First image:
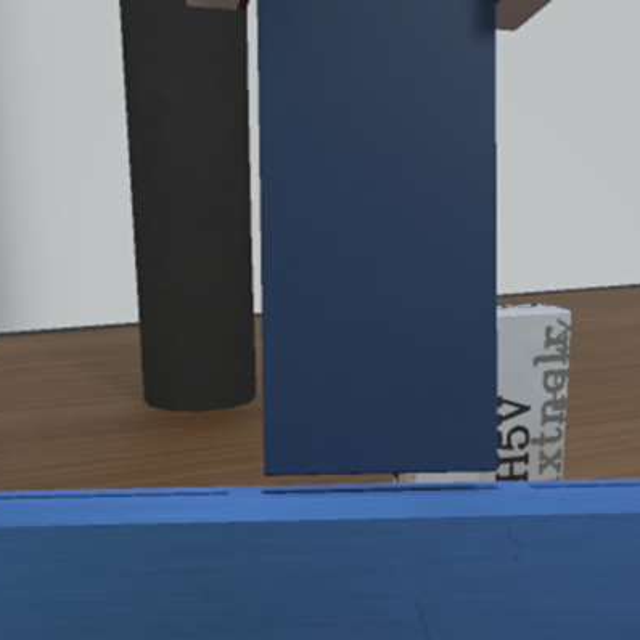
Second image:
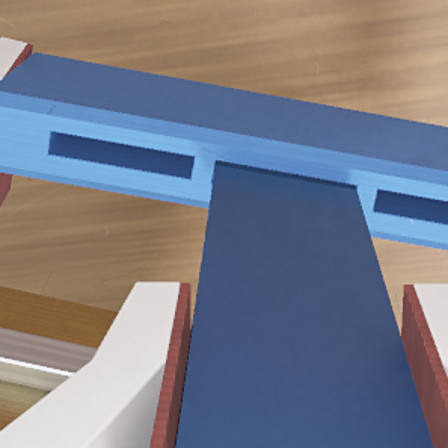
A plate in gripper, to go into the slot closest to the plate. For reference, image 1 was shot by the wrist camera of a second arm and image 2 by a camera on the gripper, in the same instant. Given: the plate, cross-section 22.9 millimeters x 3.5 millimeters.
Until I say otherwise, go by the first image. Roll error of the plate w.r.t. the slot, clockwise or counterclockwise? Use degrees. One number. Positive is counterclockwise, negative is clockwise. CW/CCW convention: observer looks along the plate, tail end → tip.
0
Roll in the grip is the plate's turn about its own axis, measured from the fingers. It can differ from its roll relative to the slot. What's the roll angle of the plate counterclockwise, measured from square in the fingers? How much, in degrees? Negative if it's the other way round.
-10
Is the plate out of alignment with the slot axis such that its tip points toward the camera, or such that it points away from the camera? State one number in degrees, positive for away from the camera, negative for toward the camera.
0
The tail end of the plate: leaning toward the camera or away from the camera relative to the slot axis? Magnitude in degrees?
0°
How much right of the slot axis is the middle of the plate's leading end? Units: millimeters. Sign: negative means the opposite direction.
-0.1
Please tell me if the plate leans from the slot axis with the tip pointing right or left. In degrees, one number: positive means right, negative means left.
0
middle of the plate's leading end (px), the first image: (379, 472)
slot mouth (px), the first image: (380, 489)
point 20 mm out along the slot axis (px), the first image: (378, 286)
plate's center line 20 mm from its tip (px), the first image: (377, 269)
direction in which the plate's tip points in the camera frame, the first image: [0.01, 1.00, 0.04]
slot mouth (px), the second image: (284, 184)
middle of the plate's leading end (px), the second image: (284, 187)
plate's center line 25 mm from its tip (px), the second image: (289, 253)
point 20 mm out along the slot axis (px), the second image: (288, 233)
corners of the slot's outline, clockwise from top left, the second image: (215, 160), (357, 185), (352, 208), (211, 183)
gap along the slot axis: 1.7 mm
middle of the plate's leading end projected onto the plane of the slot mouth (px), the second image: (284, 184)
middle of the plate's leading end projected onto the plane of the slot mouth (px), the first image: (379, 489)
